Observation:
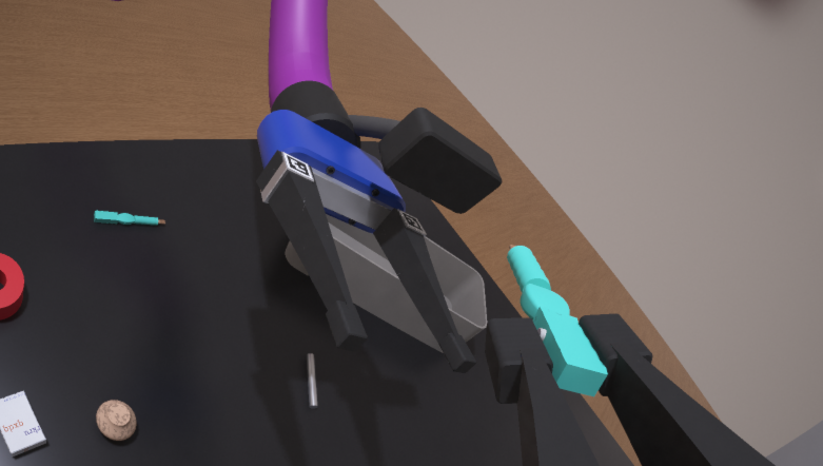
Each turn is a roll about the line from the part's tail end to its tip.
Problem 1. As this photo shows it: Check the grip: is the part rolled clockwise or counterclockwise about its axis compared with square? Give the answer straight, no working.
Clockwise

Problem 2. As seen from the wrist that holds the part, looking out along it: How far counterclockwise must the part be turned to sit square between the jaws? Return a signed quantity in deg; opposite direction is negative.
+20

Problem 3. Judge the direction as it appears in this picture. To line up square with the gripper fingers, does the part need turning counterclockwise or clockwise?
Counterclockwise

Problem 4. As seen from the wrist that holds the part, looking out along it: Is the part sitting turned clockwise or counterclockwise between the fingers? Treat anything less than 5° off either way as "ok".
Clockwise

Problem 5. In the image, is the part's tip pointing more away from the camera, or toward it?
Away
